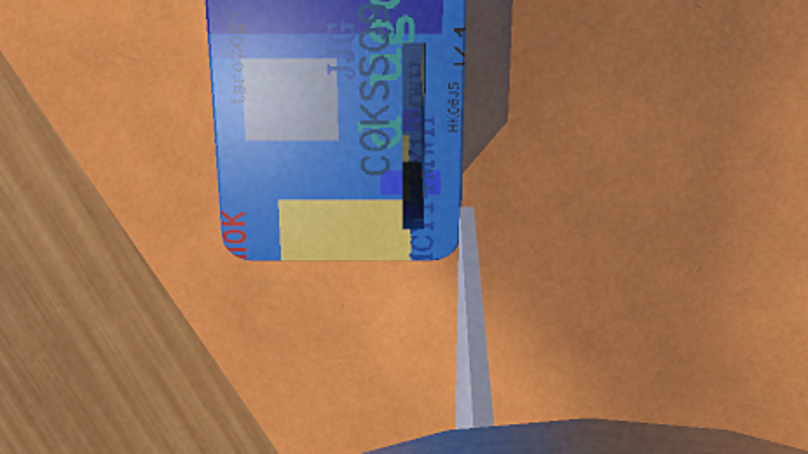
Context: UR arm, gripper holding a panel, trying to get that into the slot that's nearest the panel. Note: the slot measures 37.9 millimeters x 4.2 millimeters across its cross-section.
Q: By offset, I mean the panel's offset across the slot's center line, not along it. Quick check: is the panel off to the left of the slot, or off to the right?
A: It's off to the right.
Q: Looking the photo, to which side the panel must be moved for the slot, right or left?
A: Left
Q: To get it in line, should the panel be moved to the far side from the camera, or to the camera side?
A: To the camera side, 12.1 mm.
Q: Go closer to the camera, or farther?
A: Closer.
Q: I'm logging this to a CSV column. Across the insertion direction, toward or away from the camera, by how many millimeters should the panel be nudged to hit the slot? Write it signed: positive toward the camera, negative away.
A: 12.1
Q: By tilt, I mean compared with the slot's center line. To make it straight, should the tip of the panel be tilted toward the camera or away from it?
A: The tip should be tilted 2° toward the camera.
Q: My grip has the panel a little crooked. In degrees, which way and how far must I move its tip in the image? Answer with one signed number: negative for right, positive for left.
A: 2°
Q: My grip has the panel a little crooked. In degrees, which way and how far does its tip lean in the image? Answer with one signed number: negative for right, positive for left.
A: -2°
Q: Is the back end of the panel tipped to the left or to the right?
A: left
